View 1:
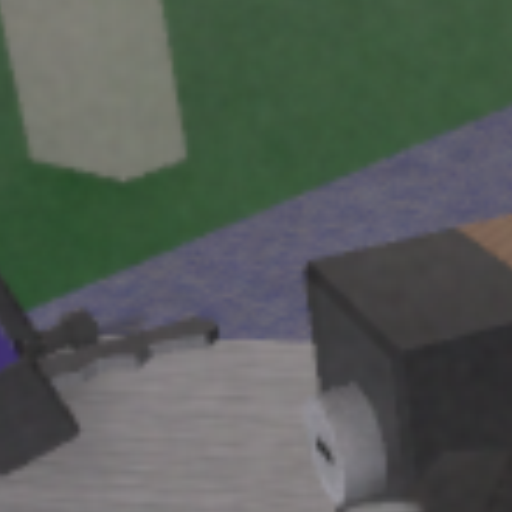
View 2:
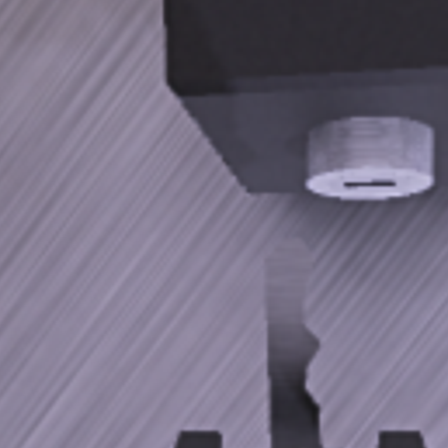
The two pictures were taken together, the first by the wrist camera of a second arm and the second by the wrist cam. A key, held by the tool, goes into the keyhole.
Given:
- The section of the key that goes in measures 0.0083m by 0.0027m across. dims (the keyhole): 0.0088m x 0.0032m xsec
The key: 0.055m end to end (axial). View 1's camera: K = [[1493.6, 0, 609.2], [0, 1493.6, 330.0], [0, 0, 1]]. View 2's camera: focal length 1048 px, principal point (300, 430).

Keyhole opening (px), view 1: (324, 450)
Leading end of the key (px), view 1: (216, 328)
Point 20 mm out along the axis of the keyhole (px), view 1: (221, 479)
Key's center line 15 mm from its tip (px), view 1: (135, 351)
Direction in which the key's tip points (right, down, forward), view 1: [0.86, -0.27, 0.42]
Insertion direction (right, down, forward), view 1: [0.87, -0.24, 0.43]
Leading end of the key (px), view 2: (291, 239)
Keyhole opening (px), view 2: (369, 183)
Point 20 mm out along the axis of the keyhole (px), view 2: (371, 299)
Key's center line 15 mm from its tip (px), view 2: (294, 339)
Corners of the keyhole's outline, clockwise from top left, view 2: (343, 182), (394, 180), (395, 185), (344, 187)
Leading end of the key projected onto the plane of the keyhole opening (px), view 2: (290, 146)
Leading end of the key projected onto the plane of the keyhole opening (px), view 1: (290, 311)
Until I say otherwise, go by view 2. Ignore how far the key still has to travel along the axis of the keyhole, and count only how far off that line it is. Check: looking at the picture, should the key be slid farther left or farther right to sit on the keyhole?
Farther right
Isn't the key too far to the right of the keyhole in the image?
No
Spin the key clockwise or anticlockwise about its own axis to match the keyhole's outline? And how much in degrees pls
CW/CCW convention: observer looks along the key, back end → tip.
Hard to tell from this view: probably between 1° clockwise and 29° anticlockwise. I'd look again from closer, or from another side.
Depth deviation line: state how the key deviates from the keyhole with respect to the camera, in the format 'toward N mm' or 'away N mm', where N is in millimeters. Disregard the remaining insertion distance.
toward 24.1 mm
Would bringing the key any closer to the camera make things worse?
Yes
